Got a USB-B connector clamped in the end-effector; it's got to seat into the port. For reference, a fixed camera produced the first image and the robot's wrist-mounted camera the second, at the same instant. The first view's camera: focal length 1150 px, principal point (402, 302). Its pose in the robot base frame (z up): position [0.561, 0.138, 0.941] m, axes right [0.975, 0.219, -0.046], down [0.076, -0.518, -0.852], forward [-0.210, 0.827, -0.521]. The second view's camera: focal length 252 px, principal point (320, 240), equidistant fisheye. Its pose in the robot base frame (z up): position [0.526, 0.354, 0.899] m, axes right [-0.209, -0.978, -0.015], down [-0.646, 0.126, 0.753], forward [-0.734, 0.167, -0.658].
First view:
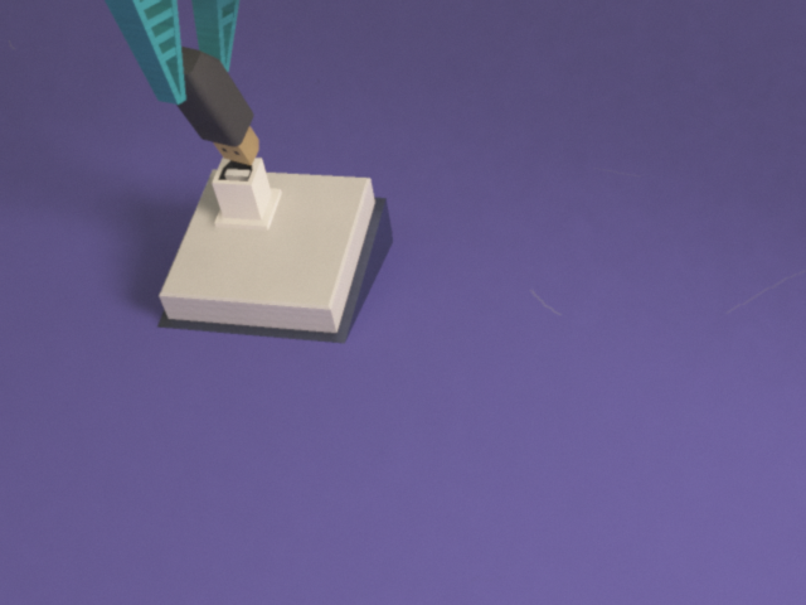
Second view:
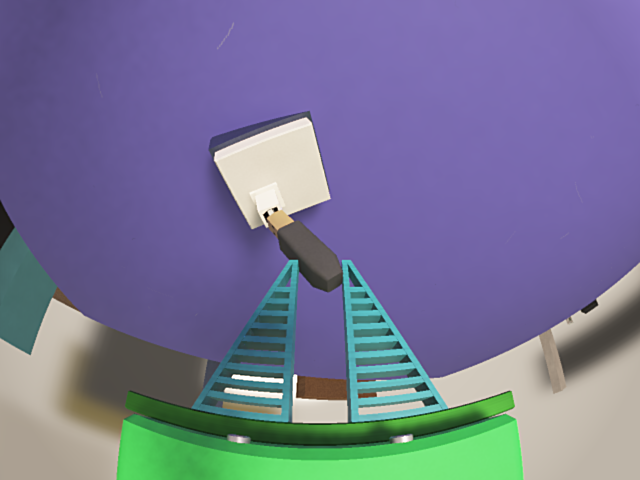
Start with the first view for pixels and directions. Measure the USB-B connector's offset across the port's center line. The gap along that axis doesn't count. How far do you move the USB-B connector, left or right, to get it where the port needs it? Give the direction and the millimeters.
3.2 mm left
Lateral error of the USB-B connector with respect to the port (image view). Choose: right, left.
Right
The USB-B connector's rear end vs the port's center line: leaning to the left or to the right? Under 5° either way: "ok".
left
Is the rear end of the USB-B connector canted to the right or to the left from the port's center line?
left
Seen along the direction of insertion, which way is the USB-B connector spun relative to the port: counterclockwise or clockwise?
It's spun clockwise.
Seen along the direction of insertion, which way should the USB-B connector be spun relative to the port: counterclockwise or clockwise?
It should be spun counterclockwise.
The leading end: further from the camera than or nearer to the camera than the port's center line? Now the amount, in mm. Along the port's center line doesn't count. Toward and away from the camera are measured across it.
nearer, 3.2 mm
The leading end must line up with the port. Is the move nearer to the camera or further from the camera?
further
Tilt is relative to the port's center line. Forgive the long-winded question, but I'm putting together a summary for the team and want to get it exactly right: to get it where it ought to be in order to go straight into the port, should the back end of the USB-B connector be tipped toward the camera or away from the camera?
Away
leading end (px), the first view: (243, 150)
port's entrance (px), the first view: (237, 170)
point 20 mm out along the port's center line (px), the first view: (218, 111)
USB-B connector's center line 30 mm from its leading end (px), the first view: (200, 86)
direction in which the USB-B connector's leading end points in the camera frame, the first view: [0.21, 0.37, 0.91]
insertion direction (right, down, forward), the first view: [0.11, 0.64, 0.76]
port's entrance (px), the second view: (272, 215)
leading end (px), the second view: (275, 219)
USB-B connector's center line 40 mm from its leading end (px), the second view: (333, 280)
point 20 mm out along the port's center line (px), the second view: (280, 245)
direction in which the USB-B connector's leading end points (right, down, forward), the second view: [-0.59, -0.55, 0.59]
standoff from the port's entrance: 8.7 mm
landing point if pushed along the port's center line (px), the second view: (271, 208)
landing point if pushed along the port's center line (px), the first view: (251, 175)
